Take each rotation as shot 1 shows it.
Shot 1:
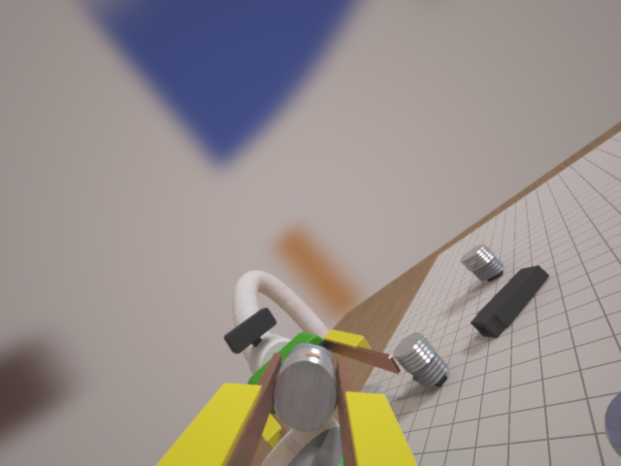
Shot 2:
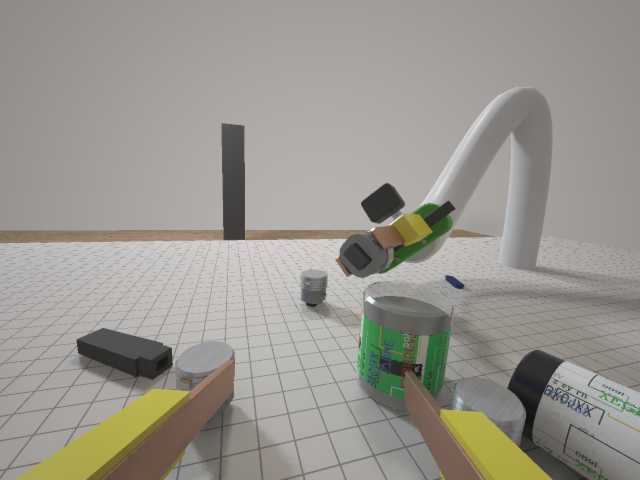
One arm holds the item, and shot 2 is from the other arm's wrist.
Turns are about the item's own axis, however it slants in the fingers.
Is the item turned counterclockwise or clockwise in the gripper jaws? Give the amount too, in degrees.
clockwise, 10°
